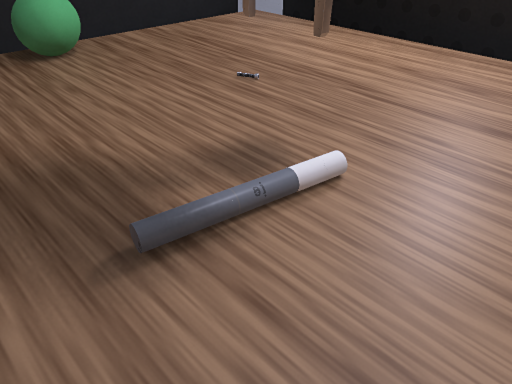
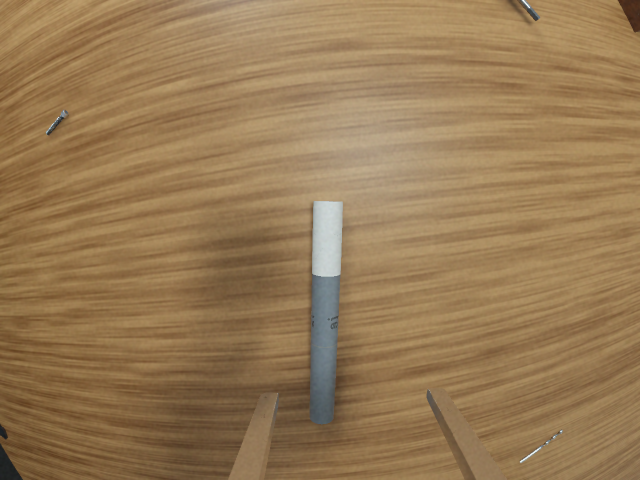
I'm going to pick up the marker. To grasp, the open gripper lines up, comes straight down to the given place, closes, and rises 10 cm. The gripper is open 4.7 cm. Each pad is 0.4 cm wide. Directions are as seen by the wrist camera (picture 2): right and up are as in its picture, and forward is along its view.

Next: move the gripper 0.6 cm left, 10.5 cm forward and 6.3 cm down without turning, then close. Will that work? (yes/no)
yes

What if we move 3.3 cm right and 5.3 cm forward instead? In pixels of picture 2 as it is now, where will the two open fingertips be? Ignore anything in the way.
(363, 345) and (457, 340)

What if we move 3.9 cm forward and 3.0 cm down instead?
(291, 416) and (395, 413)

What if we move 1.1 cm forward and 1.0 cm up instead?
(282, 357) and (420, 354)

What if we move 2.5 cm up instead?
(276, 320) and (432, 318)

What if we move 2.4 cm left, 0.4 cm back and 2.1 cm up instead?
(195, 334) and (356, 339)

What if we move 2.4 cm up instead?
(276, 323) and (433, 320)

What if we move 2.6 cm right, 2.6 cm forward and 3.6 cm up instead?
(356, 274) and (474, 272)
